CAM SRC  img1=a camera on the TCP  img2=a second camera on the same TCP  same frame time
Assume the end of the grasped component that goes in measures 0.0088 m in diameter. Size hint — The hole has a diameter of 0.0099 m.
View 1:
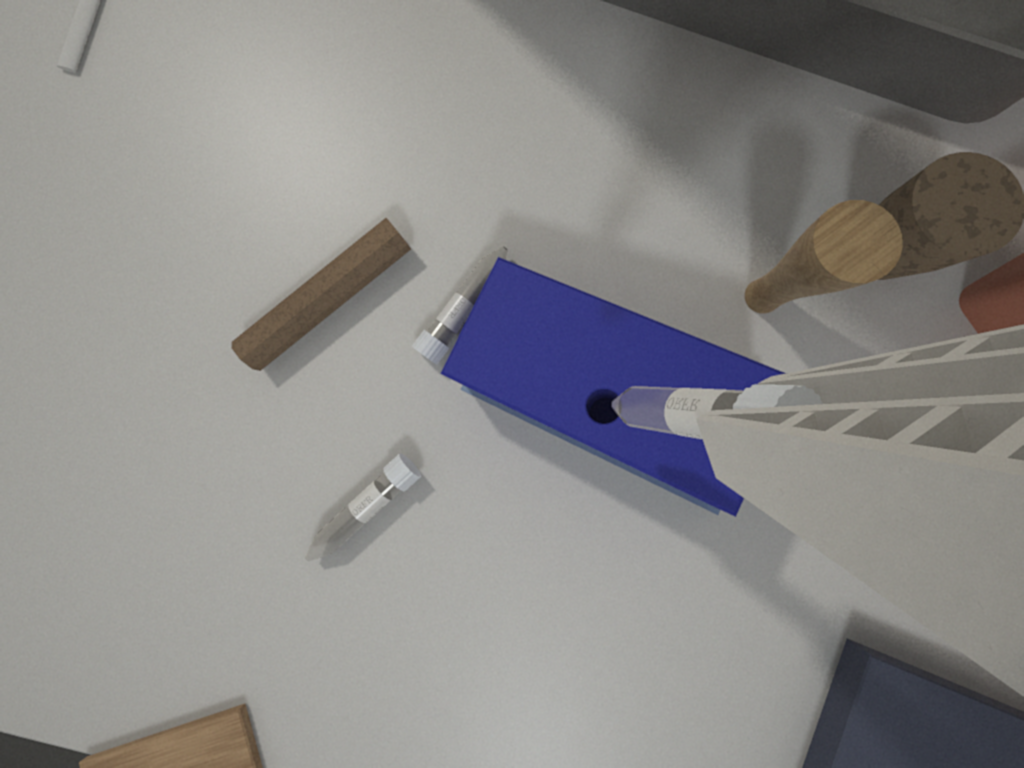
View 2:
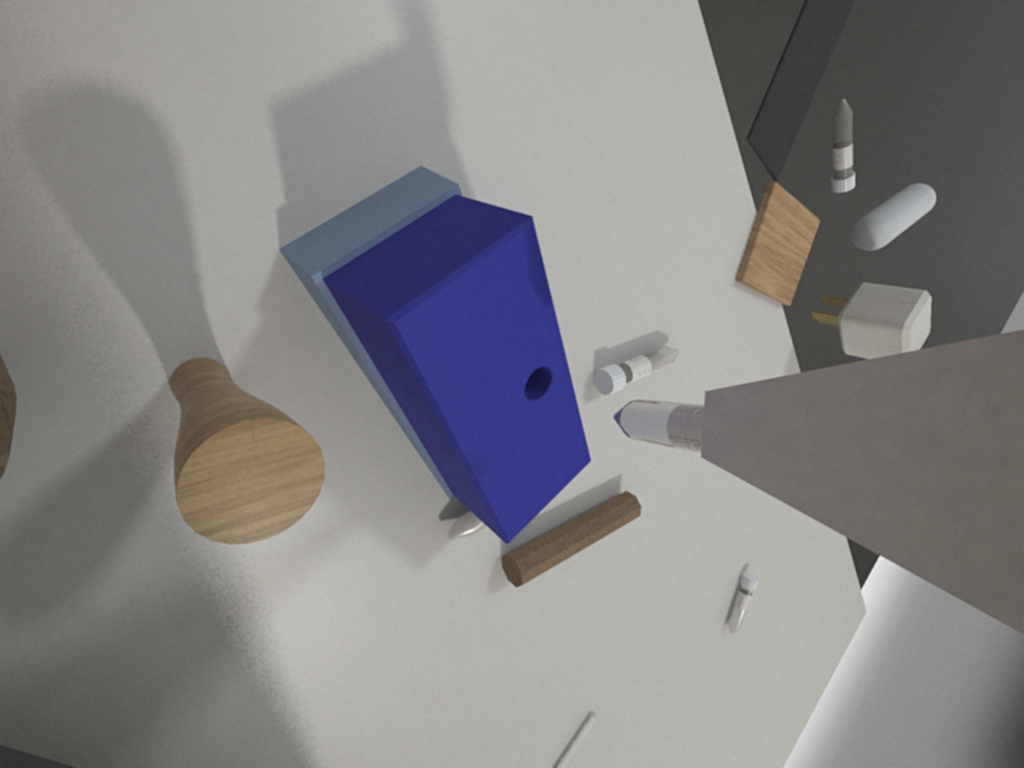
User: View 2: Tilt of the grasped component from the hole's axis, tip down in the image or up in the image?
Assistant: Down

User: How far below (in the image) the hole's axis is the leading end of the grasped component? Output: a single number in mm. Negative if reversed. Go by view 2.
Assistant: -3

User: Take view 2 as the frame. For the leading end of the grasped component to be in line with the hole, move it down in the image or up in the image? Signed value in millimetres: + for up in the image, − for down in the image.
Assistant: -3

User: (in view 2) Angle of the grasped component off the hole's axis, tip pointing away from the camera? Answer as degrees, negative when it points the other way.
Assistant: 32

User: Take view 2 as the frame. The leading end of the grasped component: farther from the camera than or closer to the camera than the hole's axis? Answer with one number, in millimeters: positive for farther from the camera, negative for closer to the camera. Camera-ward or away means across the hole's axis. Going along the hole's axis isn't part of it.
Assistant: -3

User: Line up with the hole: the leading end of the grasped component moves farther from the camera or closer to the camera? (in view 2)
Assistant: Farther
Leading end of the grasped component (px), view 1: (615, 404)
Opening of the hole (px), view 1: (603, 406)
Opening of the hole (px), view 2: (539, 384)
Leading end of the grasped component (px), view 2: (617, 416)
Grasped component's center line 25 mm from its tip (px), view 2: (692, 427)
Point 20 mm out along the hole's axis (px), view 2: (596, 417)
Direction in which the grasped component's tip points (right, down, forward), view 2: [-0.35, -0.01, 0.94]
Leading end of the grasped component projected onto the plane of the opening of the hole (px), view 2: (538, 372)
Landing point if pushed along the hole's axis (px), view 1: (615, 414)

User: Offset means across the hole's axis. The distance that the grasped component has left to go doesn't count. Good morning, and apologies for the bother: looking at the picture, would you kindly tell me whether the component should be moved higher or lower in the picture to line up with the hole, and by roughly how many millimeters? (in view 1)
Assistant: Higher, by 2 mm

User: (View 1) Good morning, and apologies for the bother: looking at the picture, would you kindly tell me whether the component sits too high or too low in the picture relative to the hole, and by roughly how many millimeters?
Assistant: Too low, by 2 mm
